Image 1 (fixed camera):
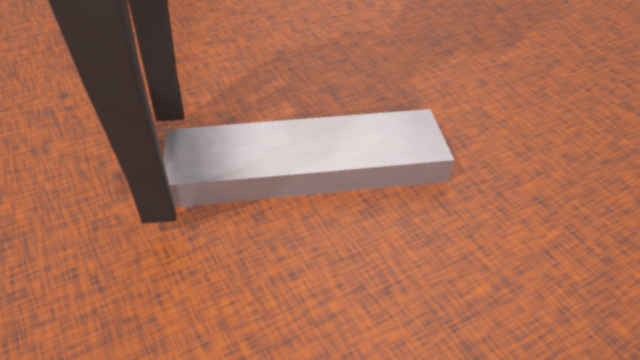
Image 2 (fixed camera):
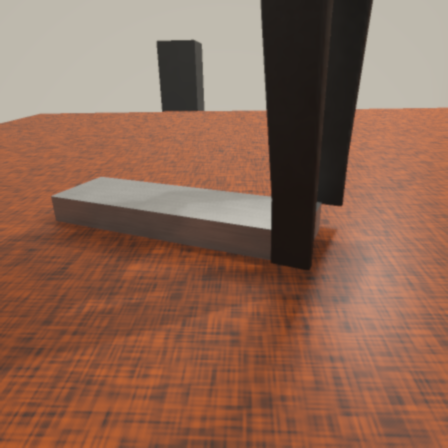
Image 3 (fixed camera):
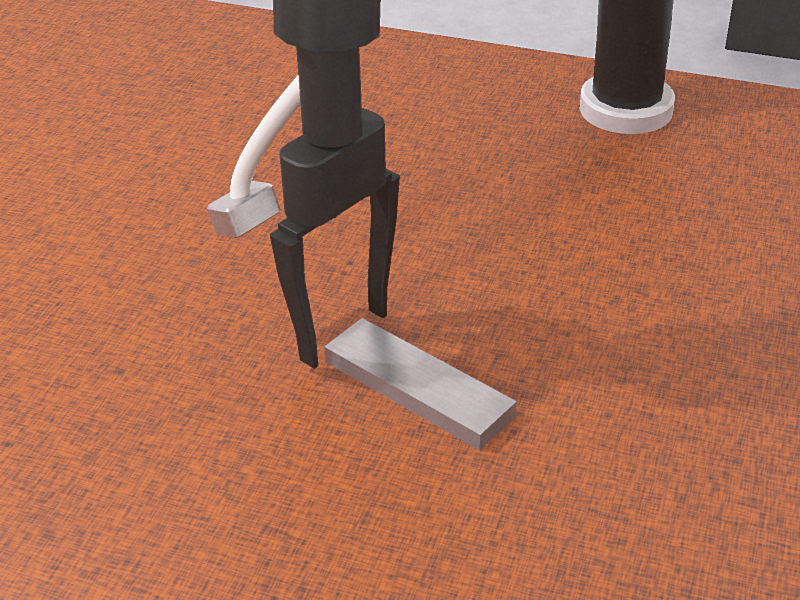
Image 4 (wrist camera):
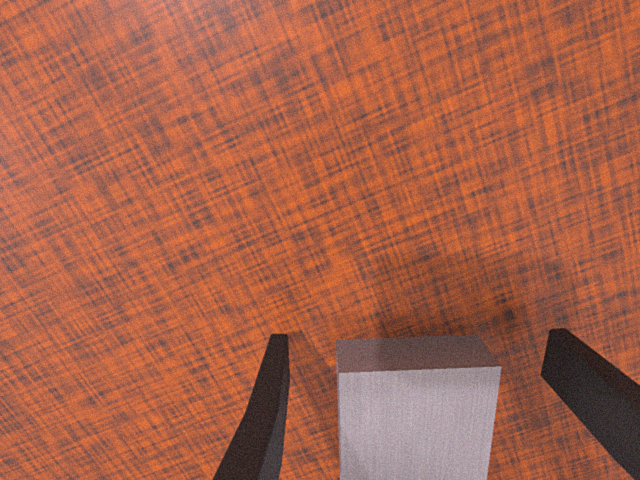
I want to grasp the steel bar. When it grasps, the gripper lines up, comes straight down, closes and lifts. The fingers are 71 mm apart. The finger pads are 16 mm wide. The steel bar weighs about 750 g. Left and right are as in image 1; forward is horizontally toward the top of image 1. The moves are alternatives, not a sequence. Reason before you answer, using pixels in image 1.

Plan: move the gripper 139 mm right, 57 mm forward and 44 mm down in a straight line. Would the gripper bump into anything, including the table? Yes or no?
Path of the gripper's tip: [165, 163] to [411, 157]
Height above the table: 10 mm to -34 mm
After 34 mm, a finger hits the table at [215, 121].
Answer: Yes

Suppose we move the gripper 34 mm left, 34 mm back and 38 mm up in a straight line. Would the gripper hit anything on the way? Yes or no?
Path of the gripper's tip: [165, 163] to [53, 151]
Height above the table: 10 mm to 48 mm
Nothing is in the way.
Answer: No

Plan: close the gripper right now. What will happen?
Open fingertips: [170, 120] and [159, 214]
Their height above the table: 10 mm
Way in: clear.
The fingers overlap it by 6 mm from their tips.
Width at the pads: 42 mm
Once gripped, the pads press on it head-on.
Weight: about 750 g
Center of mass: [306, 155], 70 mm horizontally from the middle of where it's gripped
That's more twist than the pads can resist.
Answer: It swings in the fingers, since they grip too far from its center of mass.
